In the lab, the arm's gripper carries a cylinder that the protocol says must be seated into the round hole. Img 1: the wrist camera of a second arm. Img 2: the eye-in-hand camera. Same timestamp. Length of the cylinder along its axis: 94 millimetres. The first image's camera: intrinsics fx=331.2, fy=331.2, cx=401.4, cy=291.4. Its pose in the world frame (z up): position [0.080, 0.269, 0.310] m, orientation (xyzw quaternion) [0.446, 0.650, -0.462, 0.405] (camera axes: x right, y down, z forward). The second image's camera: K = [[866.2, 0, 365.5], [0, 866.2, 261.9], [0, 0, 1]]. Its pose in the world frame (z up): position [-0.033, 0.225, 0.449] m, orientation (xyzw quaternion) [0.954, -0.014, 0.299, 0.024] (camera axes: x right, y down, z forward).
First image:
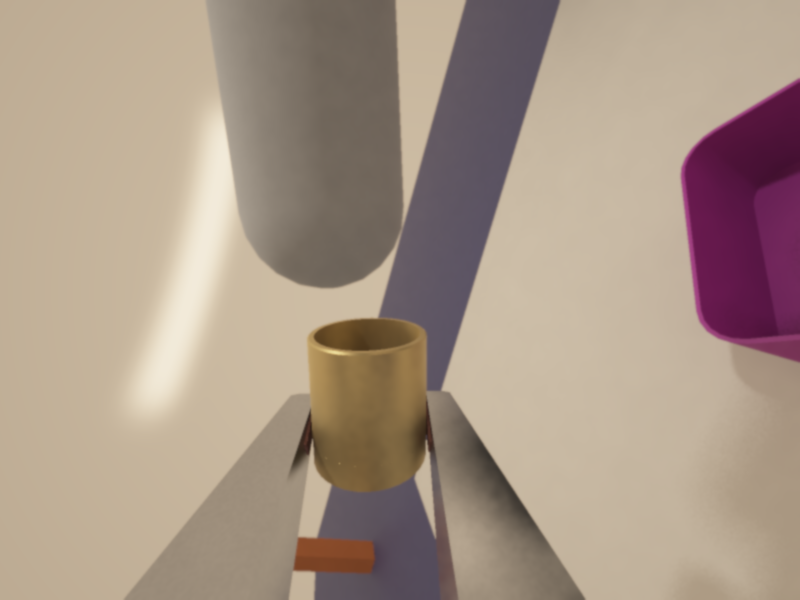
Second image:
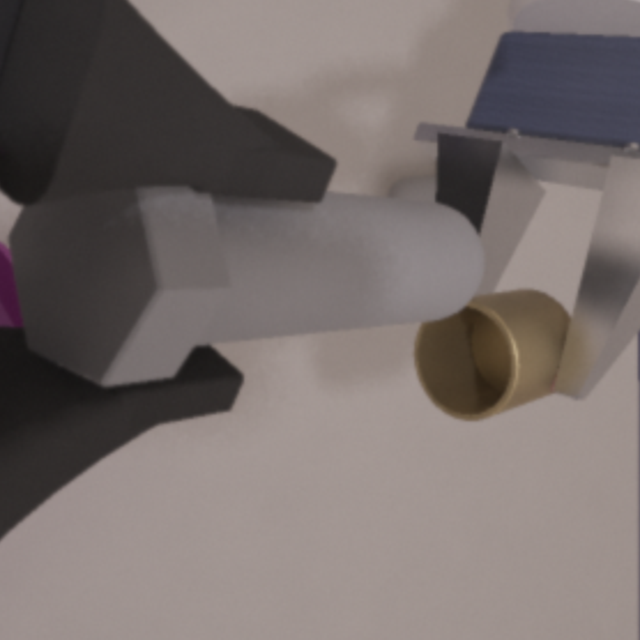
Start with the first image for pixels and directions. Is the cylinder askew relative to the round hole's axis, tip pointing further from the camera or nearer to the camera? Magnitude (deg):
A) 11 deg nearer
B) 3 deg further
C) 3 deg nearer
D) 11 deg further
B
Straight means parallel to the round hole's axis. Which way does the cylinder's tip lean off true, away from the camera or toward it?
Away
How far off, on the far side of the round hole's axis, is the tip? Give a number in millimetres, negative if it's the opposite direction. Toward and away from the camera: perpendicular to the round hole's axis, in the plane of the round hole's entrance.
-24.7
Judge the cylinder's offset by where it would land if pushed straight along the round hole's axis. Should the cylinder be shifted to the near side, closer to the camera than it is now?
No
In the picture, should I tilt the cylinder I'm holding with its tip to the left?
Yes
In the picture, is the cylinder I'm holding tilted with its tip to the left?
No
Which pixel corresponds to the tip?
(332, 285)
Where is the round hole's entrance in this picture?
(367, 332)
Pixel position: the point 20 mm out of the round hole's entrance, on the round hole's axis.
(365, 250)
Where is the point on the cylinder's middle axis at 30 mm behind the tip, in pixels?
(312, 77)
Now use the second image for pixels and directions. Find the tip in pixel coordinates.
(454, 261)
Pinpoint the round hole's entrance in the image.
(462, 360)
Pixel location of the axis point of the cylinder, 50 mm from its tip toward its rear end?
(303, 261)
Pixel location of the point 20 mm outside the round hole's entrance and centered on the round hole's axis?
(413, 373)
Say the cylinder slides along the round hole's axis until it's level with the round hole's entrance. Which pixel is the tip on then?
(492, 258)
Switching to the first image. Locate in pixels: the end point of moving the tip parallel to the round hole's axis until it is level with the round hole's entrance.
(336, 376)
